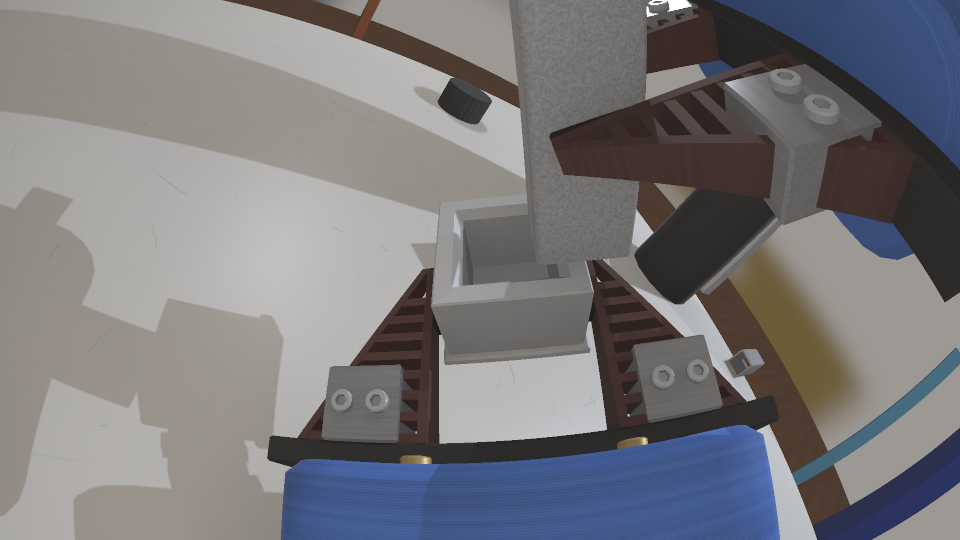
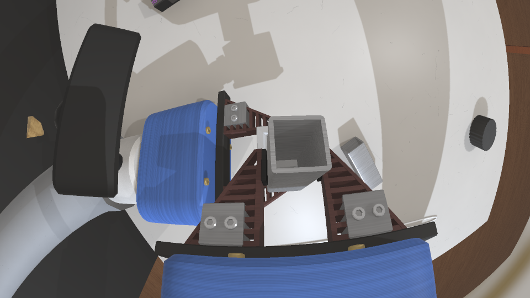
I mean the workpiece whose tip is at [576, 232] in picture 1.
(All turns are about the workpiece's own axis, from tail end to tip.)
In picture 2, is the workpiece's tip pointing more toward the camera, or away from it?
away
